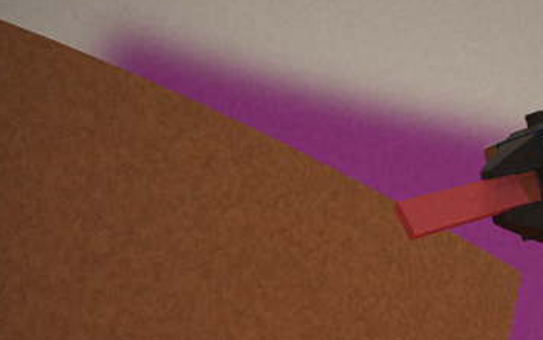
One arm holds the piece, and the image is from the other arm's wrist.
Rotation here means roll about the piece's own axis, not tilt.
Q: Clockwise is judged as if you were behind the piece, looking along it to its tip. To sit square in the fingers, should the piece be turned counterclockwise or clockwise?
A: counterclockwise

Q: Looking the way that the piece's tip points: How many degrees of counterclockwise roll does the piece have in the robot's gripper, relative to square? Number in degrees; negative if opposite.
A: -19
